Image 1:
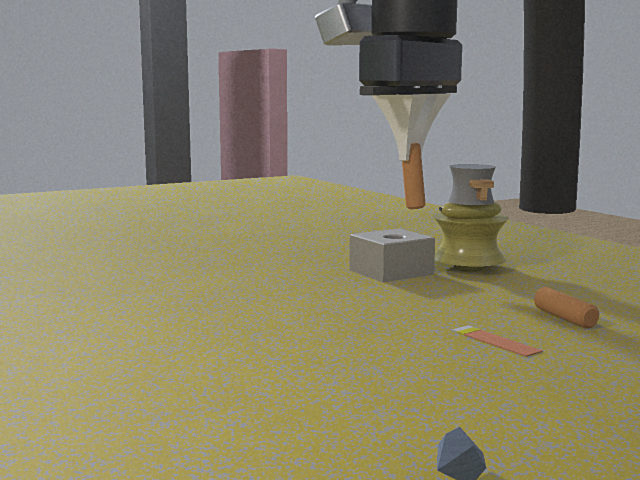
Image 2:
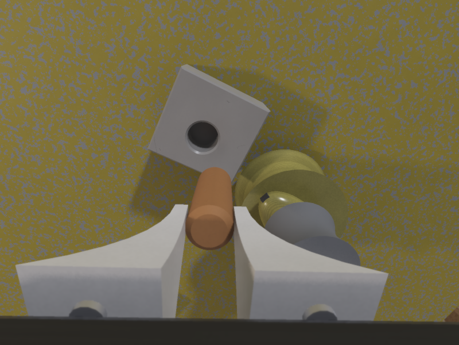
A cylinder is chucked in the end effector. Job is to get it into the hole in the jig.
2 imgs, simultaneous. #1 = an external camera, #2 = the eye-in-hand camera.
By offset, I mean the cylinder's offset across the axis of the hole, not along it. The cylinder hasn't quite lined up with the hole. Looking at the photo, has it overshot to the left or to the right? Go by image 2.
It has overshot to the right.
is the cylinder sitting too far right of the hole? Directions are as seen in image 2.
yes
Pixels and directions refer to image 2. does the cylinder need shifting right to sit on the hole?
no
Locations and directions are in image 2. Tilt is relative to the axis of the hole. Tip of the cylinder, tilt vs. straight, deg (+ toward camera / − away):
-6°
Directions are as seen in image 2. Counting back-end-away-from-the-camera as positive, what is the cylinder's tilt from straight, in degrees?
-6 degrees
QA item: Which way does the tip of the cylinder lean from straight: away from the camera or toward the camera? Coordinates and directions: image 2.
The tip leans 6° away from the camera.
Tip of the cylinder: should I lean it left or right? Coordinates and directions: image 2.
Left.
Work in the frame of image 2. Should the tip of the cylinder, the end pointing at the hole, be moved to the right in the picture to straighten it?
No
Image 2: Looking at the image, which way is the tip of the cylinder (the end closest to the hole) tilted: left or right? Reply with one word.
right
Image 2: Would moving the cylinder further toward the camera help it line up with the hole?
Yes
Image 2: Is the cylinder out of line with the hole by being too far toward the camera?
No
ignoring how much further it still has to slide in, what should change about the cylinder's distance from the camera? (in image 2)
make it closer
